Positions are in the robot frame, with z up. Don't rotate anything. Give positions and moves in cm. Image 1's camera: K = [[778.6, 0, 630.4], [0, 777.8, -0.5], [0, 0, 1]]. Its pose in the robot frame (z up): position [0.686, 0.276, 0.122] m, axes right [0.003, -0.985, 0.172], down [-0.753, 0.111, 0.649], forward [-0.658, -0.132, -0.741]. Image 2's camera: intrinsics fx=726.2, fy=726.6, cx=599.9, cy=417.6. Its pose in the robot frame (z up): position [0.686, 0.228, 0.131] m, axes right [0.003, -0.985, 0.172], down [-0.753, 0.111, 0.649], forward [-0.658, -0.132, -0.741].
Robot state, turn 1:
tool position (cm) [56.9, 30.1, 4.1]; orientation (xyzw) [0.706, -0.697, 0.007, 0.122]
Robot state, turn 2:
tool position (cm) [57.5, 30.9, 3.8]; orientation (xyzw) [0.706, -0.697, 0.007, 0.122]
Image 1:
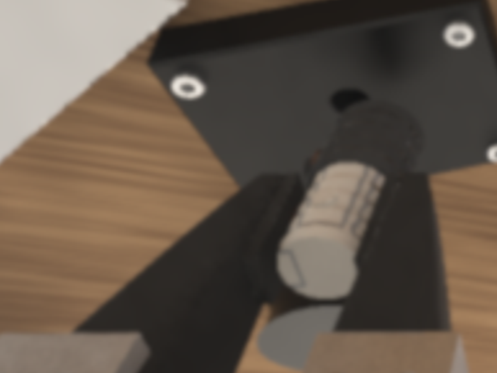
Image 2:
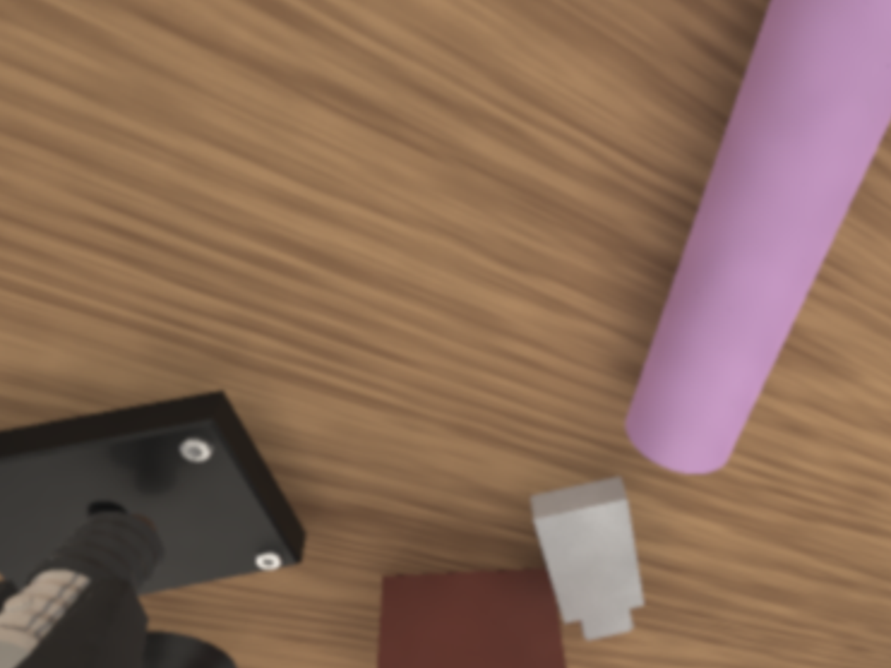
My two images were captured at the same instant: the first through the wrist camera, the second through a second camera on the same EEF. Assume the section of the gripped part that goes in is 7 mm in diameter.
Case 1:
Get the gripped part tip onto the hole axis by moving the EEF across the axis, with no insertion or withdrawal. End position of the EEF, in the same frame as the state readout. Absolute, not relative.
[57.5, 31.7, 3.8]
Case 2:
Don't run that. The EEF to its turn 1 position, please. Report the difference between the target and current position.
[-0.6, -0.8, 0.3]
